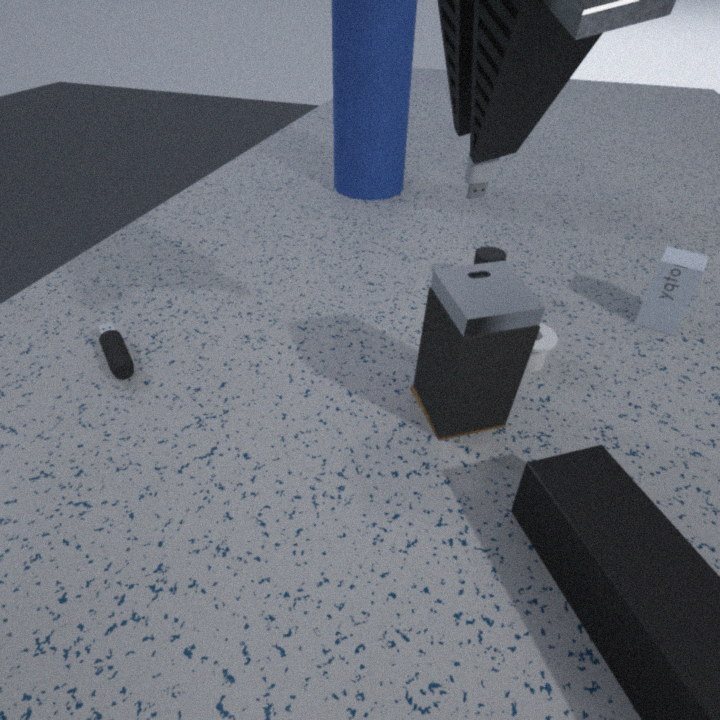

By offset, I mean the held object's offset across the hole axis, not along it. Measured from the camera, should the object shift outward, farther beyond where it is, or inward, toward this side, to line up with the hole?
Outward
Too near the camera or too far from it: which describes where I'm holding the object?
Too near the camera.
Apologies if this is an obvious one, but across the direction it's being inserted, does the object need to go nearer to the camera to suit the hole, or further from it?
further
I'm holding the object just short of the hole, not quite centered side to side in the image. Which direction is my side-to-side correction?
Rightward.
